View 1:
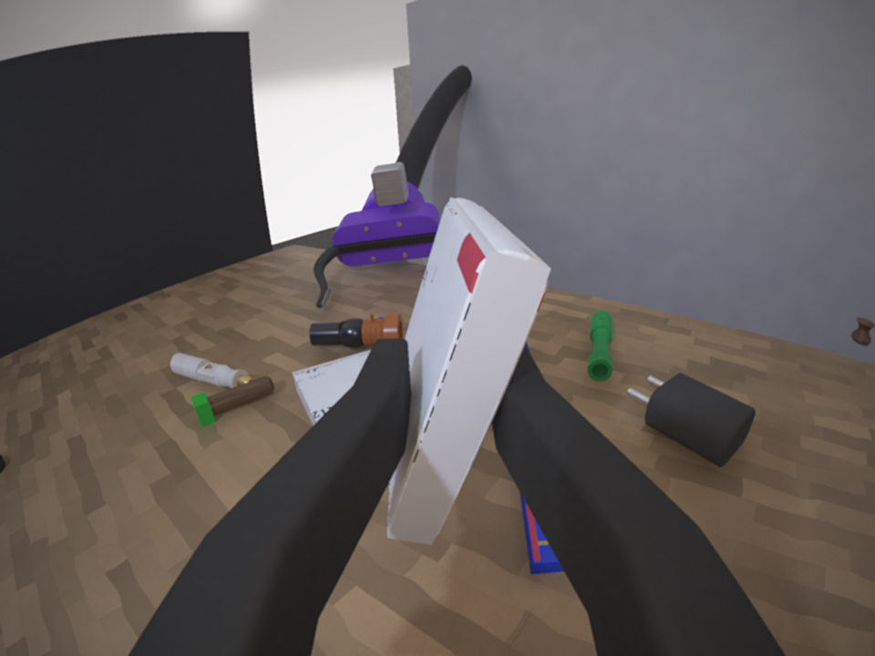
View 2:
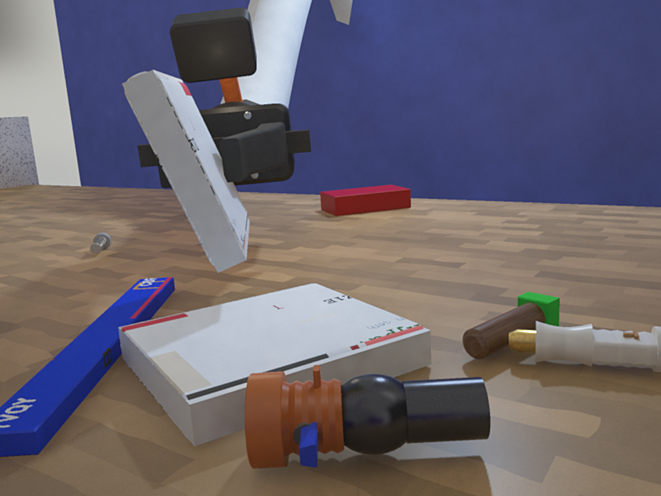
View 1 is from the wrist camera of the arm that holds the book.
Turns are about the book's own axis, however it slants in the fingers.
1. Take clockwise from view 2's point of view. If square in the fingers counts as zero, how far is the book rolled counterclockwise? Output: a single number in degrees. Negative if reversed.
+19
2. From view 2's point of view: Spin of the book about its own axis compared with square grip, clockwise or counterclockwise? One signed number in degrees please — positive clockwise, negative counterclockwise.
-19
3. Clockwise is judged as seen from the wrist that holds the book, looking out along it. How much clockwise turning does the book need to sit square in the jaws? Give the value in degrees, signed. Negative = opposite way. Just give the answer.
-19
